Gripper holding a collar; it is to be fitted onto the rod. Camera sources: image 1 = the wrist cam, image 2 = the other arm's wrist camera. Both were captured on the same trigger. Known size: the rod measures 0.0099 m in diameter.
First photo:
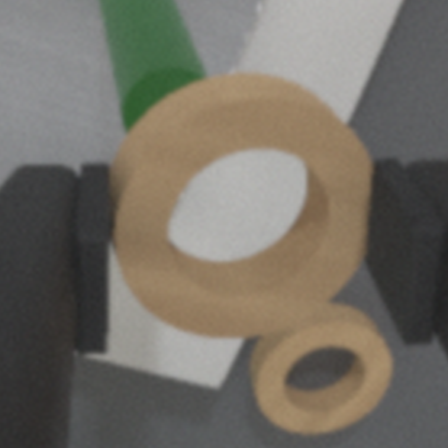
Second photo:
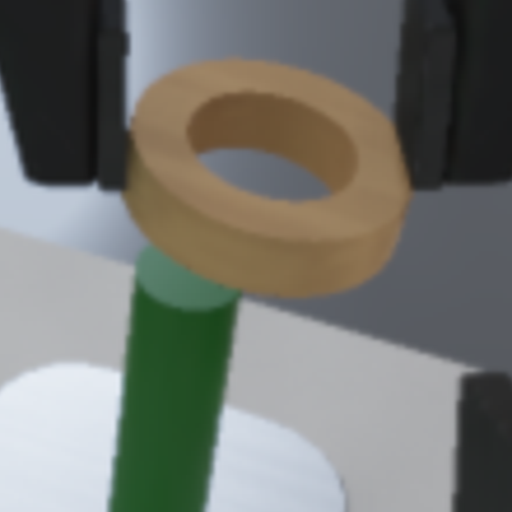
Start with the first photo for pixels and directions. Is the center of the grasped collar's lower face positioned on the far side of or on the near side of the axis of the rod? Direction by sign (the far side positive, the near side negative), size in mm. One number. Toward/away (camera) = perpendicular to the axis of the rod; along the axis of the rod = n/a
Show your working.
The first photo: leading end at (231, 193), rod at (170, 113)
The second photo: leading end at (256, 202), rod at (189, 271)
Let g be the gap along the axis, d the offset away from the first photo's camera, and s the offset to the right in the first photo
s ≈ 3.1 mm
In the first photo it looks 8.8 mm out along the axis: 0.4 g + 0.92 d - 0.03 s = 8.8
In the second photo it looks 6.7 mm out along the axis: 0.75 g - 0.59 d + 0.31 s = 6.7
Solving: g = 11.4 mm, d = 4.7 mm
Answer: 4.7
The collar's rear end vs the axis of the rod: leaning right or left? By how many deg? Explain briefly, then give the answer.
Leading end at (231, 193)
10 mm back along its center line: (261, 244)
If it were straight, that would be at (251, 245)
The difference has a component of 10.0 px right
At about 11.86 px/mm, that's 10.0 / 11.86 = 0.8 mm
Its rear end leans asin(0.8 / 10) = 5° that way, so its leading end points left
Answer: 5° right
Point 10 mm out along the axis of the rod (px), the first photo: (183, 154)
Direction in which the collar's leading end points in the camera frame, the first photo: [-0.16, -0.25, 0.96]
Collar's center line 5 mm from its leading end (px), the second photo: (269, 157)
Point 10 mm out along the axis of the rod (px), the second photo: (200, 187)
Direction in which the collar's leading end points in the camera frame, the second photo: [-0.11, 0.82, 0.57]
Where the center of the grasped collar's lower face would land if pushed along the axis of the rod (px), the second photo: (241, 300)
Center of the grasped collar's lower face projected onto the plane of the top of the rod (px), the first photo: (213, 143)
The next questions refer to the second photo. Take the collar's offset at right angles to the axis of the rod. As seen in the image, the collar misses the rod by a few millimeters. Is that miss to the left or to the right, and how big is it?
To the right, 4.9 mm
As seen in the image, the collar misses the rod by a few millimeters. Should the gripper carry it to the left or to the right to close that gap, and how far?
To the left, 4.9 mm
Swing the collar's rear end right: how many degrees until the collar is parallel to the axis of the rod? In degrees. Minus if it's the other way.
-5
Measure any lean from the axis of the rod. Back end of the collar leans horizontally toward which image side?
Right
